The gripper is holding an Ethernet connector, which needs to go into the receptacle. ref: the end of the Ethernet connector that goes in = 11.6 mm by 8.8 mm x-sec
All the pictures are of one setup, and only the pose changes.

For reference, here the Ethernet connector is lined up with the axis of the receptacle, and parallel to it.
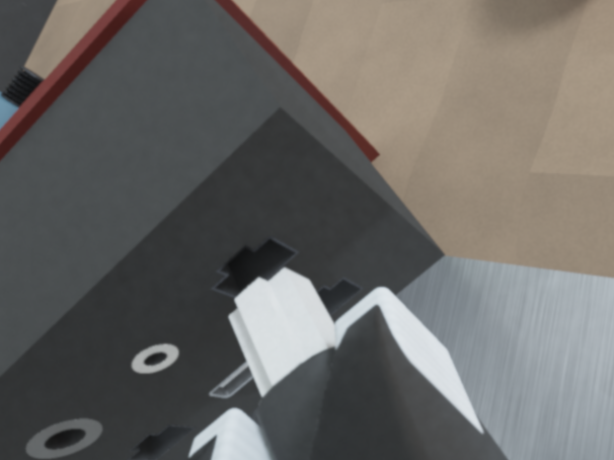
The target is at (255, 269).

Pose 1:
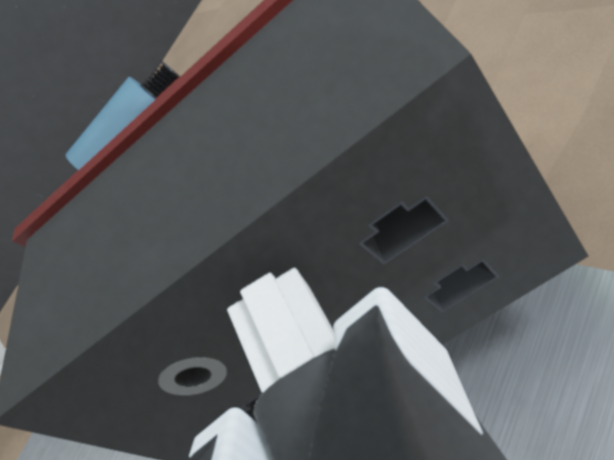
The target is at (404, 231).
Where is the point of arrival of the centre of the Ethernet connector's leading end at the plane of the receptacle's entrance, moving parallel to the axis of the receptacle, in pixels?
(264, 277)

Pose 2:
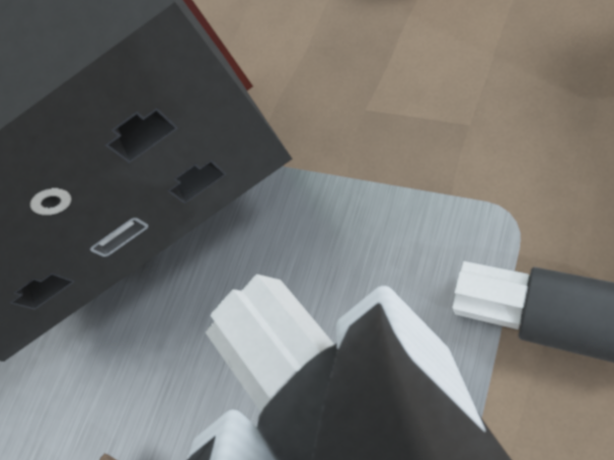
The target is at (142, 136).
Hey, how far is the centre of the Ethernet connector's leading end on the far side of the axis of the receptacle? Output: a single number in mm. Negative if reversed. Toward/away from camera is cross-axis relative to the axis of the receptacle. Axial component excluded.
-10
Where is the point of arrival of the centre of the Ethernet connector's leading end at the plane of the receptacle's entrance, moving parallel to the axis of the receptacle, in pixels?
(136, 97)
